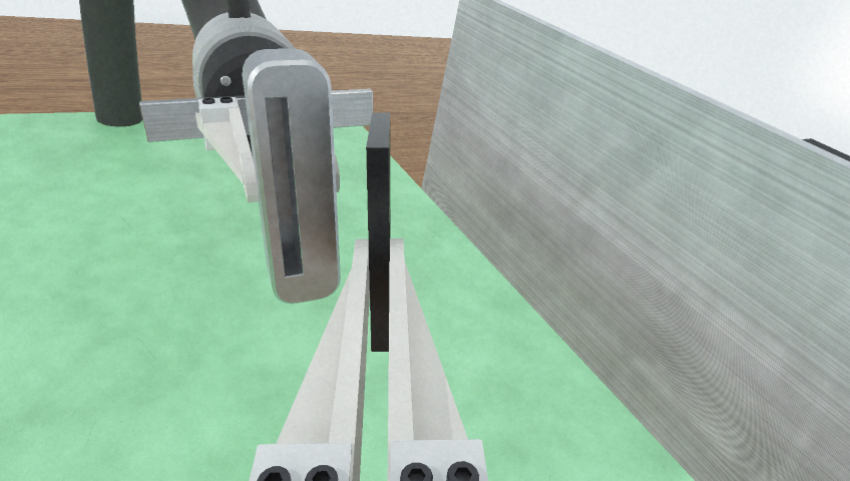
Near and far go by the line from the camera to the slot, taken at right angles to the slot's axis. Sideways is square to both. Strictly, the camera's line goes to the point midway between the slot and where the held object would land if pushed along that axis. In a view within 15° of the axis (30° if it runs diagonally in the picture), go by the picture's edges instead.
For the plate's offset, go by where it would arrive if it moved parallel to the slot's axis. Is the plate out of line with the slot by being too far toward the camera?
No
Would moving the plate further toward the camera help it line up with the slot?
Yes
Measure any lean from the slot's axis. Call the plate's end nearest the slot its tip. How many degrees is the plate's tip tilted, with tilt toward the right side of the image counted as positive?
15°
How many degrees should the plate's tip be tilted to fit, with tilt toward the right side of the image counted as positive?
-15°
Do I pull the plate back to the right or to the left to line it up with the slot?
left
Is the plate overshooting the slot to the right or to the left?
right
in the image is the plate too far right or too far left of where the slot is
too far right
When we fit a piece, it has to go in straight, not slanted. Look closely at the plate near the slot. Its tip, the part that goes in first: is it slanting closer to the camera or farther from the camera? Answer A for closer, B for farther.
B
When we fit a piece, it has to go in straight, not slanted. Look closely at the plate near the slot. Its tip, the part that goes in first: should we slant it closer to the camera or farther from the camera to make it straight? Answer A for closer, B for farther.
A
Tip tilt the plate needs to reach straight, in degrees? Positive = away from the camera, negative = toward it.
-11°
